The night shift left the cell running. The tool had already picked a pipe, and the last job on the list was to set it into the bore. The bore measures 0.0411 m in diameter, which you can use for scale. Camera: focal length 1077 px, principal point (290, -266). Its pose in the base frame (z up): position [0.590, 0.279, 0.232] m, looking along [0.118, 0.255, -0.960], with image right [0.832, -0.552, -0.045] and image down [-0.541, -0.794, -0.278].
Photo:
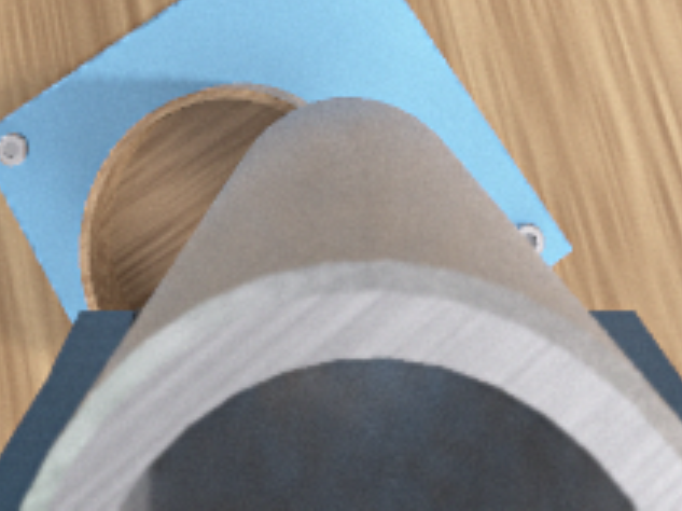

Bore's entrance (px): (225, 244)
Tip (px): (350, 232)
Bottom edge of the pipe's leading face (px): (352, 376)
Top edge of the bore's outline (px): (227, 98)
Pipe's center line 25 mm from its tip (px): (353, 272)
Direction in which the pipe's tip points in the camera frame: [0.04, 0.25, 0.97]
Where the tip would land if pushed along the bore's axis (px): (350, 229)
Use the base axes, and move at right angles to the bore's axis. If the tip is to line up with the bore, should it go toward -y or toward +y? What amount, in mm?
8.3 mm +y
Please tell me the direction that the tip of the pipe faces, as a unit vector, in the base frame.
[0.01, 0.02, -1.00]
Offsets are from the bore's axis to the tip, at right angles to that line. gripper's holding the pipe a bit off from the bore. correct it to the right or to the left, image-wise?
to the left
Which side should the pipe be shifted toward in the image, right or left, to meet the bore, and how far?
Left, 18.4 mm
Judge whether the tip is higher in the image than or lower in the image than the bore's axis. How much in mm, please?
2.2 mm higher
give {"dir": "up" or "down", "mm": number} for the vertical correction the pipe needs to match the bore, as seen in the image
{"dir": "down", "mm": 2.2}
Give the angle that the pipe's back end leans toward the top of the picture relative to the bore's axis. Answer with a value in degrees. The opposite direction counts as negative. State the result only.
-2
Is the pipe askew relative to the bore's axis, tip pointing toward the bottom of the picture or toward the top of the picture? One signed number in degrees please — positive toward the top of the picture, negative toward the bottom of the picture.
2
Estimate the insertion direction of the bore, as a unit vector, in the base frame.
[0.00, 0.00, -1.00]
